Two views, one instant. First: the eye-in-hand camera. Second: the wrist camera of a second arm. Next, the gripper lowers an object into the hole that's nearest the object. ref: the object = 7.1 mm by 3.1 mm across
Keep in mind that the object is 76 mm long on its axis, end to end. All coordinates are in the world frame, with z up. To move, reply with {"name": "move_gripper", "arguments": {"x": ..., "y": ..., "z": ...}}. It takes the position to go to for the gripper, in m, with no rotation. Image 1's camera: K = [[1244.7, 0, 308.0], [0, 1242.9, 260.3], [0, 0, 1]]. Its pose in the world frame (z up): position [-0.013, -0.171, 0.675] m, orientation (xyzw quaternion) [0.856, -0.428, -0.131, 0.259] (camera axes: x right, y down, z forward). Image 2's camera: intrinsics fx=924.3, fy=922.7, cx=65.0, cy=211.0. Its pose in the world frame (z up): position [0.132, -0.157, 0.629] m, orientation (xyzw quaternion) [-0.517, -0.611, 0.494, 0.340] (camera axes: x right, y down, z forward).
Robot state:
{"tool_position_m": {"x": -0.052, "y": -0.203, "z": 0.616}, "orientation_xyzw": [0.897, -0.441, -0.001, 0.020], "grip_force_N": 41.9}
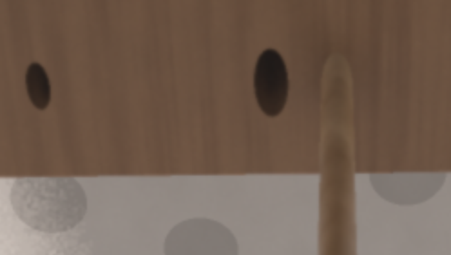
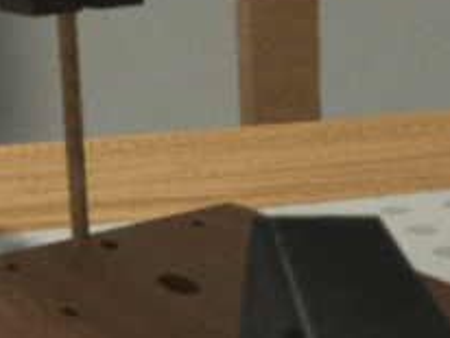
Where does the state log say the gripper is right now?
{"x": -0.052, "y": -0.203, "z": 0.616}
